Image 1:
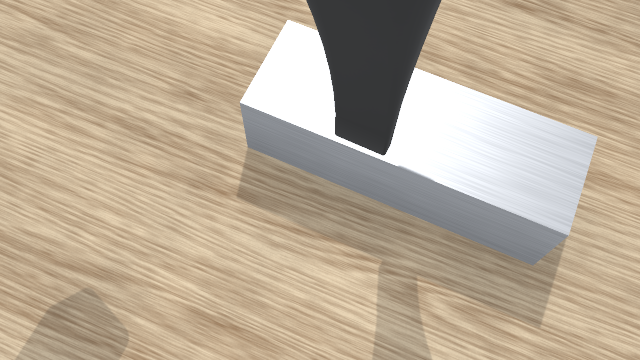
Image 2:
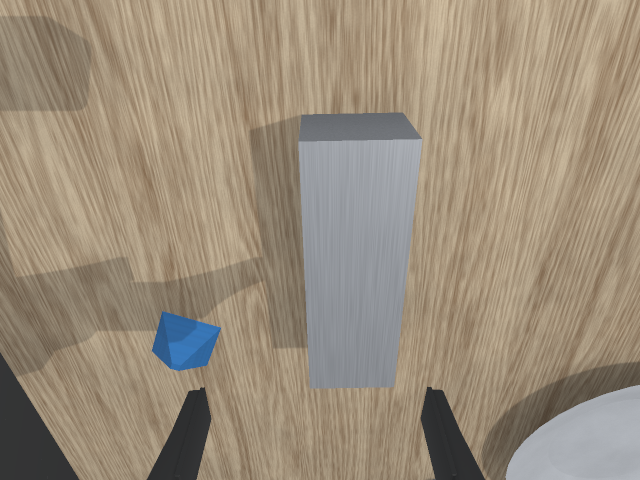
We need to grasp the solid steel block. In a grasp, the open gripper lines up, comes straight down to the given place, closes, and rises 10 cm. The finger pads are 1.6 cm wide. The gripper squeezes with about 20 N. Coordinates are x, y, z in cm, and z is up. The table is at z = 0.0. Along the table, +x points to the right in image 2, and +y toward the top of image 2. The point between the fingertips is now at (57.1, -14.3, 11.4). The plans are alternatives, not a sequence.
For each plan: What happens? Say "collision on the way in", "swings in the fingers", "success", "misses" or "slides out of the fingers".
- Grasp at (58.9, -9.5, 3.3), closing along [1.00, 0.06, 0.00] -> swings in the fingers
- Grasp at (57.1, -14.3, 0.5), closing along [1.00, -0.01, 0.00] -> collision on the way in
